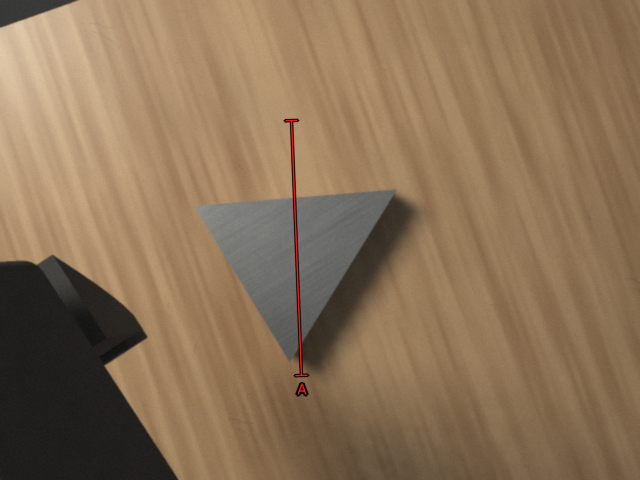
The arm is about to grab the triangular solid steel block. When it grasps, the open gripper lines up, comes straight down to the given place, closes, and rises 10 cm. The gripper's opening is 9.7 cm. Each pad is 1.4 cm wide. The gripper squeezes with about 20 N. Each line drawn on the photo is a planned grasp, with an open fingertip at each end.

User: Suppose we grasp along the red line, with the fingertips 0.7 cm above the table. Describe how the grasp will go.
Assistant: It's held firmly, and lifts cleanly.
